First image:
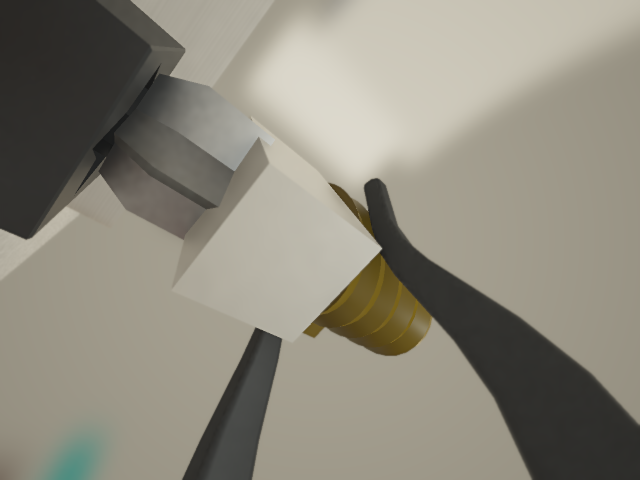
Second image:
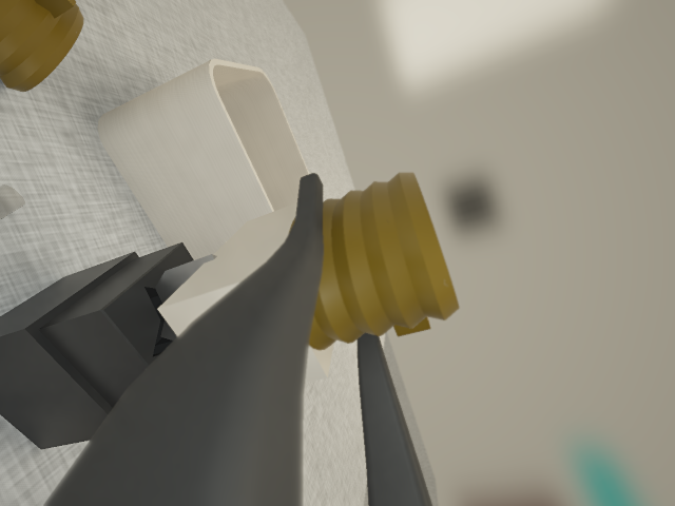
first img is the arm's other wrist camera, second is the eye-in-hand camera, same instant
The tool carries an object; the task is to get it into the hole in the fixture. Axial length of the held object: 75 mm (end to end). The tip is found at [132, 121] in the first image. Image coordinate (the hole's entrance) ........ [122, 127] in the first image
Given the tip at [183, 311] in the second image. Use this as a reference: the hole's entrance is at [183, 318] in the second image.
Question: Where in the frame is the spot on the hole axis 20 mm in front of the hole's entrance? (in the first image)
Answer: [214, 189]
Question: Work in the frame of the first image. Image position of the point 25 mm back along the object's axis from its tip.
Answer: [242, 194]
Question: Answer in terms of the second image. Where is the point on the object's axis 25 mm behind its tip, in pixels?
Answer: [255, 288]
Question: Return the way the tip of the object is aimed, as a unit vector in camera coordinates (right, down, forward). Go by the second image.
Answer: [-0.92, 0.30, 0.26]
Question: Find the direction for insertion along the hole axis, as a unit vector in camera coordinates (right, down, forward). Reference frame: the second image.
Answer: [-0.93, 0.28, 0.24]
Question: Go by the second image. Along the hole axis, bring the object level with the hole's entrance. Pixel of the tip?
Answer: [181, 311]
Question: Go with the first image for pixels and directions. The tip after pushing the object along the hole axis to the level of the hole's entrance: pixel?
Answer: [129, 119]
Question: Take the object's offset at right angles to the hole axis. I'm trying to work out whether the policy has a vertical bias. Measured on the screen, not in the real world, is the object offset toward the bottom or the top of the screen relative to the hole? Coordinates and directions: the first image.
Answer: Top
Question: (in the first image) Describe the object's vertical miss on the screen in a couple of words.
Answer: Too far up
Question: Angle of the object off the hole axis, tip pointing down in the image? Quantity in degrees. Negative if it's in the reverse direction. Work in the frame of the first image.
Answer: 1.2
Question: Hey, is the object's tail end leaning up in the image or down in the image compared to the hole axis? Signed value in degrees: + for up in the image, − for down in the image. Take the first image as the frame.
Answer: 1.2
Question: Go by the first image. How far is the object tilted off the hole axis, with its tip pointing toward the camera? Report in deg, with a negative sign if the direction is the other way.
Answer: -1.0
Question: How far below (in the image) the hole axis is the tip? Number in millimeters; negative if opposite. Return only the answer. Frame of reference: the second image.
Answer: -2.0
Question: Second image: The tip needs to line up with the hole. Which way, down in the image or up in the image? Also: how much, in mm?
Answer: down, 2.0 mm
